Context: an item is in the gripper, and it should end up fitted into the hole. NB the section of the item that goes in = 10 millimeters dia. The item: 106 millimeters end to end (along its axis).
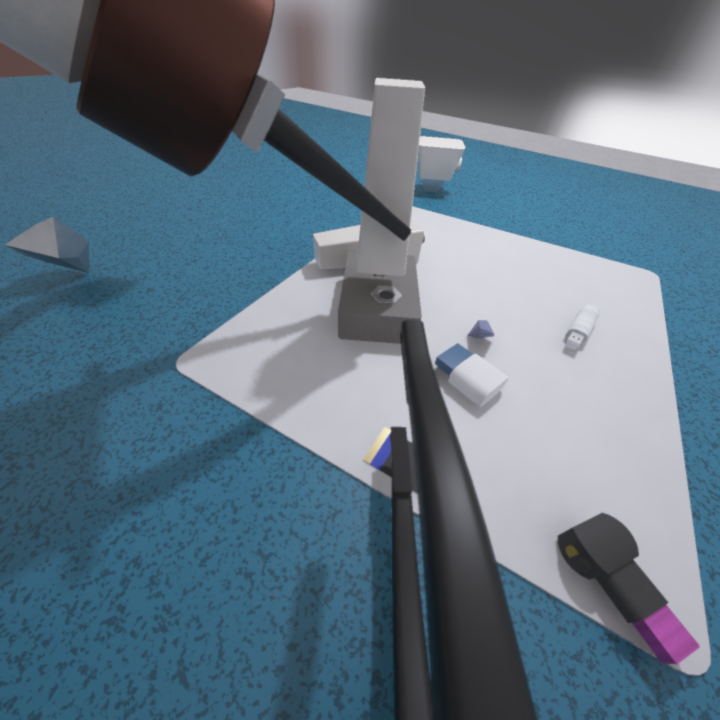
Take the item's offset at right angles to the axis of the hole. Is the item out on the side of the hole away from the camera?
Yes
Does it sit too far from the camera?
Yes.
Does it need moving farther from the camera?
No.
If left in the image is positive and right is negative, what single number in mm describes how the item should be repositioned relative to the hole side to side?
-6.7 mm
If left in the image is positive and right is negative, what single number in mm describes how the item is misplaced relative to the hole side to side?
+6.7 mm
